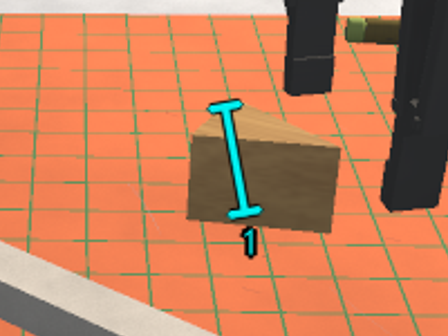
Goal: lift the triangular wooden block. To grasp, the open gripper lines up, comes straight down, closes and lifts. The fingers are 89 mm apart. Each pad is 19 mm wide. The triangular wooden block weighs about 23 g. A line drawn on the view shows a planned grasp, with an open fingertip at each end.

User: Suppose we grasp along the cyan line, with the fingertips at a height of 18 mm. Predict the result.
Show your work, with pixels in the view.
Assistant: Open fingertips: (244, 212) and (225, 106)
Way in: clear.
The fingers overlap it by 20 mm from their tips.
Width at the pads: 37 mm
Once gripped, the pads press on it head-on.
Weight: about 23 g
Center of mass: (250, 168), 8 mm horizontally from the middle of where it's gripped
The pads can hold that.
Answer: It's held firmly, and lifts cleanly.
